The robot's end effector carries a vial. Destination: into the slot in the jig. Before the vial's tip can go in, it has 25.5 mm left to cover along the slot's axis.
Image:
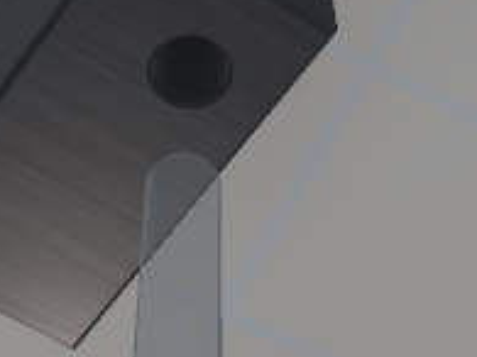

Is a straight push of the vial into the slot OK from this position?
Yes. It's lined up and straight, so guide it straight in.
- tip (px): (183, 181)
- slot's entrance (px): (190, 72)
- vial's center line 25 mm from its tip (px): (179, 320)
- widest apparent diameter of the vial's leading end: 67 px
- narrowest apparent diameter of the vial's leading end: 56 px
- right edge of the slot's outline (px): (229, 73)
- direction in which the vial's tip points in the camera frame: [-0.02, -0.47, 0.88]
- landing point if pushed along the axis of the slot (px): (187, 72)
